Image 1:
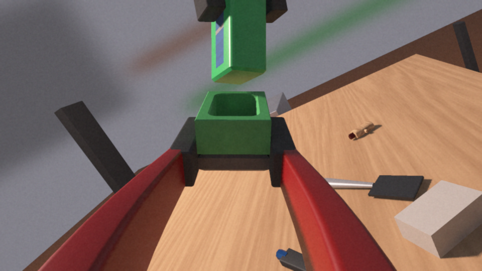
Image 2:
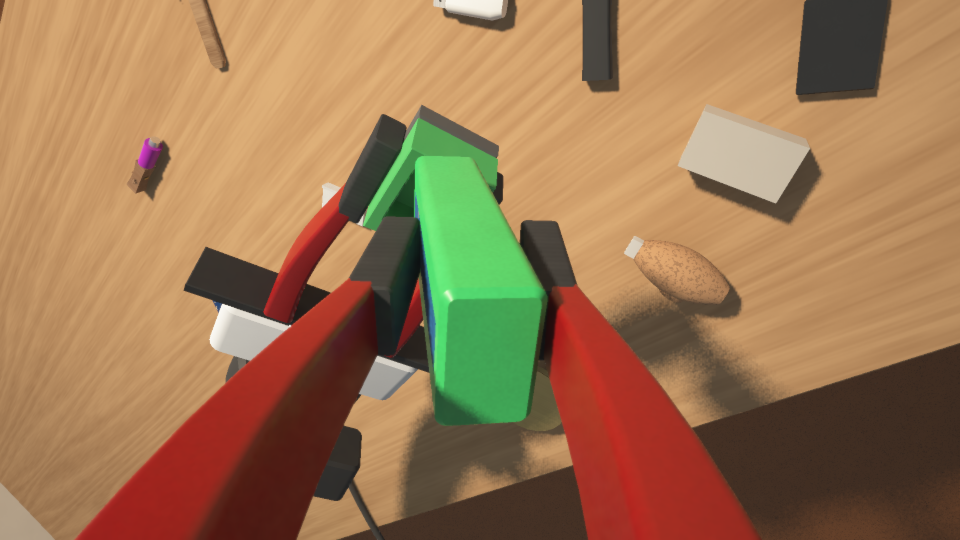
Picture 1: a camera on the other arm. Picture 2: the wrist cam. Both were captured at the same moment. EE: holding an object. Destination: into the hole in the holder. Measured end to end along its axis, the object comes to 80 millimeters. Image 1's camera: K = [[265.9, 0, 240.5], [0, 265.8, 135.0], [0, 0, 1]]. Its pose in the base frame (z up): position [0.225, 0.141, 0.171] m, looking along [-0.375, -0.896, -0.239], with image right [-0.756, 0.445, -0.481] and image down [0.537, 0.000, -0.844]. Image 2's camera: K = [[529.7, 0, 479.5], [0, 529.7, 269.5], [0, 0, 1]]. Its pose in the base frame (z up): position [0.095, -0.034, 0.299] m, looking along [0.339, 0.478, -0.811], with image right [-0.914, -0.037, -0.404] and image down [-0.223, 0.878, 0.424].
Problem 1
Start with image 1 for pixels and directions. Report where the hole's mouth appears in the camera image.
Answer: [234, 103]

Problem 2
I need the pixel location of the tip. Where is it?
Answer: [237, 78]

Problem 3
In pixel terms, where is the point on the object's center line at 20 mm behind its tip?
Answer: [237, 37]

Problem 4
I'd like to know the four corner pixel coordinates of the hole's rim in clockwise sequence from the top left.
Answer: [216, 93], [256, 93], [258, 115], [208, 115]

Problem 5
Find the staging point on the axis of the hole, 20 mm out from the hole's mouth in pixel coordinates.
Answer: [234, 57]

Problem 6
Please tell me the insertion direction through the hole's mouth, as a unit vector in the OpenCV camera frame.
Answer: [0.00, 0.91, 0.42]

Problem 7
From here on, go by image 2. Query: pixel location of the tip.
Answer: [444, 202]

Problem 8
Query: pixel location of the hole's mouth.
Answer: [426, 209]

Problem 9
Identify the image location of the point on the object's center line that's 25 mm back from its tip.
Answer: [453, 235]

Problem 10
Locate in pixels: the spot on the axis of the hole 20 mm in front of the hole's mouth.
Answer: [417, 254]

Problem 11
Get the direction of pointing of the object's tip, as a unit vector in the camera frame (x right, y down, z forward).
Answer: [-0.16, -0.46, 0.88]

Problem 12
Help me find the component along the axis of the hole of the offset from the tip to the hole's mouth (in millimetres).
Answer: 8.3 mm

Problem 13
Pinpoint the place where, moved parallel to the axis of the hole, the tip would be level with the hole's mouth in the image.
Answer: [447, 183]

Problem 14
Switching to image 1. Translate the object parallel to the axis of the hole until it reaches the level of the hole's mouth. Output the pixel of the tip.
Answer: [237, 94]

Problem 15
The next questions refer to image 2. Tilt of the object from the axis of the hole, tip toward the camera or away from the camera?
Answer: away

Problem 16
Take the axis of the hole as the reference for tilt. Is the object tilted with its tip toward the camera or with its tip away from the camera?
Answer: It's tilted 25.1° with its tip away from the camera.

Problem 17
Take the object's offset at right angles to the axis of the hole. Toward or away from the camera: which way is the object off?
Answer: Toward the camera

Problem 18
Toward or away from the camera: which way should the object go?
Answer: Away from the camera

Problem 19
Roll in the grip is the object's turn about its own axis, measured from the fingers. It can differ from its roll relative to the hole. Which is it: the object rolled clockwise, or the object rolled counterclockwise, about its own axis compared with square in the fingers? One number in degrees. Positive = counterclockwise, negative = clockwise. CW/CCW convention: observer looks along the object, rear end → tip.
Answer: -3.2

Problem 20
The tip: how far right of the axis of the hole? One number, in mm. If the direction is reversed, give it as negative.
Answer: 5.2

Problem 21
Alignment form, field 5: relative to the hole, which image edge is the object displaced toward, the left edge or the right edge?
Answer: Right edge

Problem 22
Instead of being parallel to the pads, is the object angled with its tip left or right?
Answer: left

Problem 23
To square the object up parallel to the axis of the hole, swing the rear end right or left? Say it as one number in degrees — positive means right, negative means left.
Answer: -8.1

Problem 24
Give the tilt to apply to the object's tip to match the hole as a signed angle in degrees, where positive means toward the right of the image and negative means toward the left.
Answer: +8.1°

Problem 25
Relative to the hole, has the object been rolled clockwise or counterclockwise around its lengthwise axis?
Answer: counterclockwise
